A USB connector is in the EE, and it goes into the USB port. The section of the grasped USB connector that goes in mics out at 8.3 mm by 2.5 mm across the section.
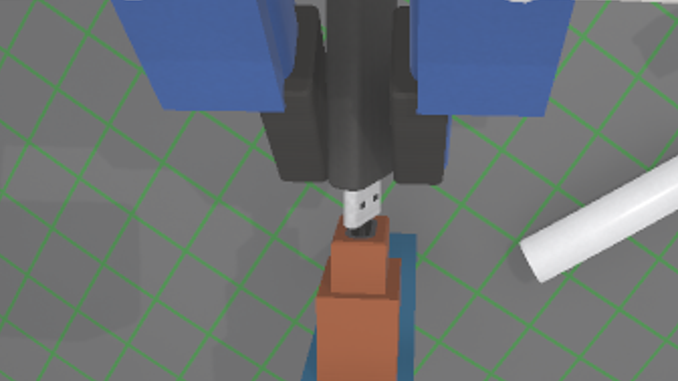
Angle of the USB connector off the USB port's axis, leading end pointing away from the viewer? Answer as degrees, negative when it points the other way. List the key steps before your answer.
If it were straight, the USB connector would be seen about 72° from end-on
It's seen about 66° from end-on
Its rear end leans 72 - 66 = 6° toward the viewer, so its leading end points away from the viewer
=> 6
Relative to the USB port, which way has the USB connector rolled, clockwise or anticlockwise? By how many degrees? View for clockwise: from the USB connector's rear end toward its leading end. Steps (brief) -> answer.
Across its leading end, its midline runs from (355, 217) to (369, 221)
Matched to the USB port, that would run from (354, 219) to (370, 219)
So it's rolled about 29° clockwise
=> Clockwise, 29°
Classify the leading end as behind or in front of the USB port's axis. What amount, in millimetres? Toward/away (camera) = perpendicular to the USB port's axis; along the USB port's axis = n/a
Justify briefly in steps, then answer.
Leading end at (362, 219), USB port at (361, 227)
Gap along the axis ≈ 0.9 mm
Pushed straight in, it lands at (362, 224)
Its miss has a component of 3.3 px away from the viewer
Scale that way ≈ 2.02 px/mm
Offset = 3.3 / 2.02 = 1.6 mm
=> Behind, 1.6 mm
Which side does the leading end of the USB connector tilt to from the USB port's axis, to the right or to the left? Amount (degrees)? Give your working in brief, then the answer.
Leading end at (362, 219)
30 mm back along its center line: (362, 27)
If it were straight, that would be at (365, 24)
The difference has a component of 3.5 px to the left
At about 6.87 px/mm, that's 3.5 / 6.87 = 0.5 mm
Its rear end leans asin(0.5 / 30) = 1° that way, so its leading end points to the right
=> Right, 1°
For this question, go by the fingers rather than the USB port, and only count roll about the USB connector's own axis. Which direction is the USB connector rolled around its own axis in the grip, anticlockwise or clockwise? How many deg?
Clockwise, 29°
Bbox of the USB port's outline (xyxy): [350, 219, 372, 237]
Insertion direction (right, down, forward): [-0.03, 0.98, 0.22]
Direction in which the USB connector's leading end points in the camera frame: [-0.01, 0.95, 0.32]
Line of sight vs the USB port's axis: 72°
